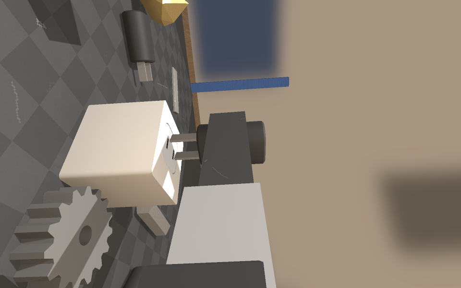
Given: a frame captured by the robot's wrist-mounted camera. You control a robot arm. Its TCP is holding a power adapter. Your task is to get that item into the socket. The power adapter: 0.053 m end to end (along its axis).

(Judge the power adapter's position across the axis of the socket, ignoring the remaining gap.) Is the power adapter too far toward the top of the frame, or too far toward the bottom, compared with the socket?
Too far toward the top
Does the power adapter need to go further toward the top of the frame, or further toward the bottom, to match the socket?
Further toward the bottom
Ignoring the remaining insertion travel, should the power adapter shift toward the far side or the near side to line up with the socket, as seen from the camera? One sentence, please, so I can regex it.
It should shift toward the far side.
